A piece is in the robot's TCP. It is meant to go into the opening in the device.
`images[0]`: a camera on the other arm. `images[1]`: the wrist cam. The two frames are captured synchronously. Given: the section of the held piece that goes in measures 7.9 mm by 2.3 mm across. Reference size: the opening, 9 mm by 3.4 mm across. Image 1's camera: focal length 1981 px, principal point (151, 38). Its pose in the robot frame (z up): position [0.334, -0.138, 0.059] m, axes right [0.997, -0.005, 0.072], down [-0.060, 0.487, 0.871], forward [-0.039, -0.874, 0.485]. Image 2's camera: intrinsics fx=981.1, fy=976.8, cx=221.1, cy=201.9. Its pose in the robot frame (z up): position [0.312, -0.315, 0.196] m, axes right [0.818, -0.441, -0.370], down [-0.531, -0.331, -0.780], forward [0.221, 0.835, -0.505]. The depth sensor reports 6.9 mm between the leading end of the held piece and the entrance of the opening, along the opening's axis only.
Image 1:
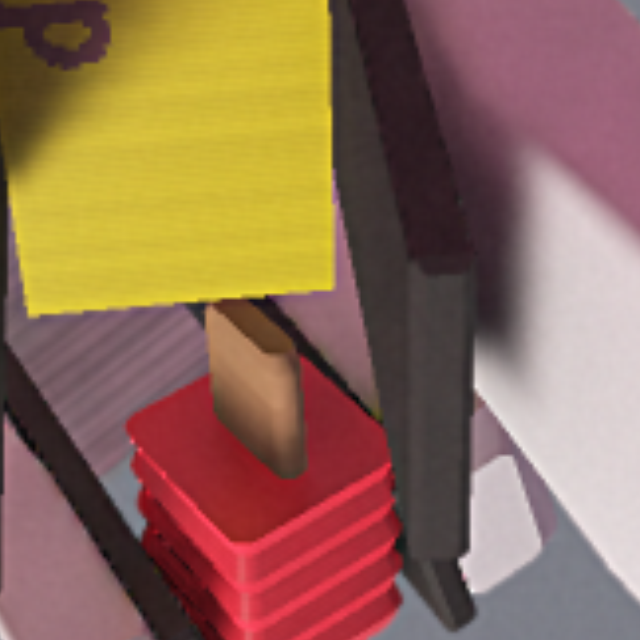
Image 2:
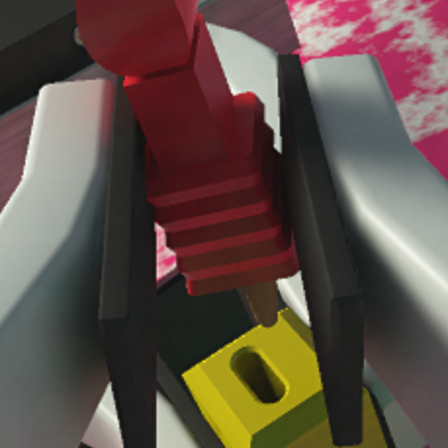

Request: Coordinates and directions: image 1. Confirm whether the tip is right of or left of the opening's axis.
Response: right

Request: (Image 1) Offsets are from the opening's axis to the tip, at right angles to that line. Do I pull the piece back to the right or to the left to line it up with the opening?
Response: left

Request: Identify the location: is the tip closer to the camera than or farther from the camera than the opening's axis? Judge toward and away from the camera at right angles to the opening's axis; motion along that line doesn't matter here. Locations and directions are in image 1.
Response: closer

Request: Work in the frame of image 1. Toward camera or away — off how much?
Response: 1.5 mm toward the camera.

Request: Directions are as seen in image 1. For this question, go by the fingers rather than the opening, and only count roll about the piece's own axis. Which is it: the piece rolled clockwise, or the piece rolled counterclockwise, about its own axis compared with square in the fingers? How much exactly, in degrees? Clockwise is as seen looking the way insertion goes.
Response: 7° clockwise

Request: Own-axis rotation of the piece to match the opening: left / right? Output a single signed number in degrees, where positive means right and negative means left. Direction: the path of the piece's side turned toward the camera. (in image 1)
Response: -31

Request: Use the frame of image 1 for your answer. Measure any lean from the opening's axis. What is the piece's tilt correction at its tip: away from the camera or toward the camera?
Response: The tip needs 3° toward the camera.

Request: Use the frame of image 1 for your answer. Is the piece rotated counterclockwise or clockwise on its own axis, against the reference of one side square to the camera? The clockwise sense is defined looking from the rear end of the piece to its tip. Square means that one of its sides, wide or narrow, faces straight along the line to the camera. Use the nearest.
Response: clockwise

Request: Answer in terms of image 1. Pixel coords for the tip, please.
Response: (250, 321)

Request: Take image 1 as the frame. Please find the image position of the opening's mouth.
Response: (158, 222)

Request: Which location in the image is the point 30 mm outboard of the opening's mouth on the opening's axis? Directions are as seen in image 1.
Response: (190, 557)

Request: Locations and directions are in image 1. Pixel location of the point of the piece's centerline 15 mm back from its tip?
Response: (265, 500)

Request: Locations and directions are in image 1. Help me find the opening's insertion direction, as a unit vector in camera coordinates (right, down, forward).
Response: [-0.07, -0.79, -0.61]

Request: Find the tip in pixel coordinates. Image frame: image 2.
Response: (269, 306)

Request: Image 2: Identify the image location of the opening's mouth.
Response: (258, 374)

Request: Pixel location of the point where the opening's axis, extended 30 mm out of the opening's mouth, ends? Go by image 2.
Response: (173, 185)

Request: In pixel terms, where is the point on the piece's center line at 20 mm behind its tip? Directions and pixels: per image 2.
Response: (214, 170)

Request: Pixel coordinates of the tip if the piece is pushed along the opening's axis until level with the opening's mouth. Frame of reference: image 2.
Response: (285, 344)

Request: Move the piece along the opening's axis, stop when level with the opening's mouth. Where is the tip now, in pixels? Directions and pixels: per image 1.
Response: (245, 234)

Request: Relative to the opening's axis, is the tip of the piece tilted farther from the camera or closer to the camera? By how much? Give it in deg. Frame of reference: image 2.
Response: 3° closer
